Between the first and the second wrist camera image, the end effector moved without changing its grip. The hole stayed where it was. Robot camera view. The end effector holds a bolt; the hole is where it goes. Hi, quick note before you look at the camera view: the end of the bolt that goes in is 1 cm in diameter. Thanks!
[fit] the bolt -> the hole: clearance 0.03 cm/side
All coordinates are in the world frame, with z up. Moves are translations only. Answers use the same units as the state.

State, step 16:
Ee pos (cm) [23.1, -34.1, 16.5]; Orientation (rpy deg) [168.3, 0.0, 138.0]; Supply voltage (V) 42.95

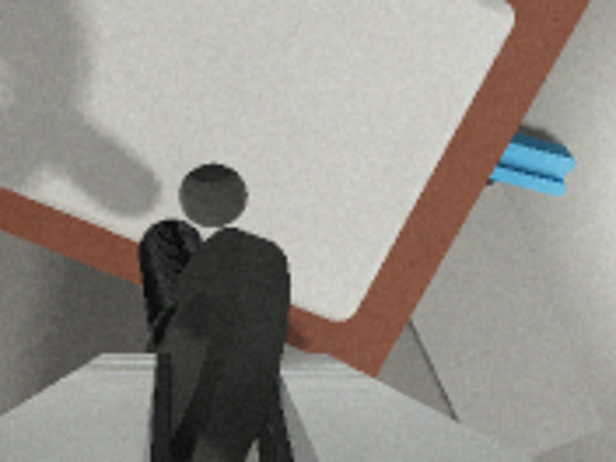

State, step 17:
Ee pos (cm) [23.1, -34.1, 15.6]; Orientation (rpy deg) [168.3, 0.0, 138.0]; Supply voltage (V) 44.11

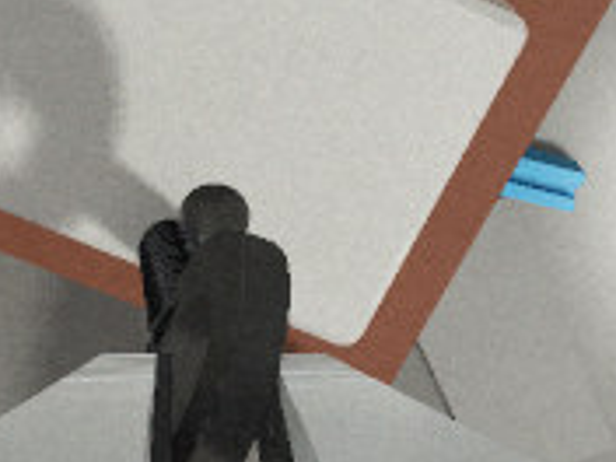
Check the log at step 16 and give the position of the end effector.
[23.1, -34.1, 16.5]
